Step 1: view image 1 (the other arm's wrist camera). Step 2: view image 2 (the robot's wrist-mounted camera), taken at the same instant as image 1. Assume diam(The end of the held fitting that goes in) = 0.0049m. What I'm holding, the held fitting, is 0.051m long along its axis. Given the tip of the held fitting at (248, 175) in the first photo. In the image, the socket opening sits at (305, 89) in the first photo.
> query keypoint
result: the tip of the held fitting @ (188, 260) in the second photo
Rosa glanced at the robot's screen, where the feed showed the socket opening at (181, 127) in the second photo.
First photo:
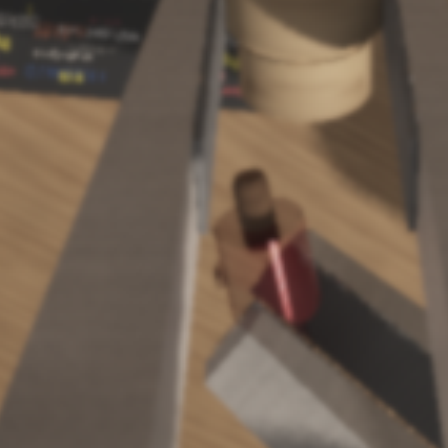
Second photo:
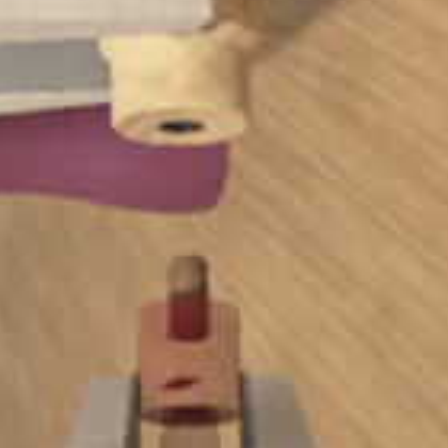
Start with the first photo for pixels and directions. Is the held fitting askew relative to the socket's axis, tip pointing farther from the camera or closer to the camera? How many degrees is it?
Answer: Farther, 4°
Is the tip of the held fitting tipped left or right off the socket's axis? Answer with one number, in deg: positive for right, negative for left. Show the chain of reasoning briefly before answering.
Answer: Tip at (248, 175)
20 mm back along its center line: (277, 309)
If it were straight, that would be at (252, 305)
The difference has a component of 25.0 px right
At about 7.4 px/mm, that's 25.0 / 7.4 = 3.4 mm
Its rear end leans asin(3.4 / 20) = 10° that way, so its tip points left
So: -10
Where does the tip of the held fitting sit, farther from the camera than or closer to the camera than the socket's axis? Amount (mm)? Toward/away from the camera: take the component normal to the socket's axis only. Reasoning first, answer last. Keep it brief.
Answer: The first photo: tip at (248, 175), socket at (305, 89)
The second photo: tip at (188, 260), socket at (181, 127)
Let g be the gap along the axis, d the offset away from the first photo's camera, and s the offset to the right in the first photo
s ≈ -7.5 mm
In the first photo it looks 11.0 mm out along the axis: 0.88 g - 0.48 d - 0.01 s = 11.0
In the second photo it looks 0.6 mm across the axis (right is positive): 0.93 d + 0.37 s = 0.6
Solving: g = 14.4 mm, d = 3.6 mm
So: Farther, 3.6 mm
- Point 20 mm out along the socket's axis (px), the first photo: (307, 228)
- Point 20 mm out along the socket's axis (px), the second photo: (183, 297)
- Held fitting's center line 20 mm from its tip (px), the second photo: (190, 422)
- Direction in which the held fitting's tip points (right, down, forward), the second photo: [-0.01, -0.94, 0.35]
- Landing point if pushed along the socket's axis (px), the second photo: (186, 146)
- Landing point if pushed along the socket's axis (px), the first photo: (245, 77)
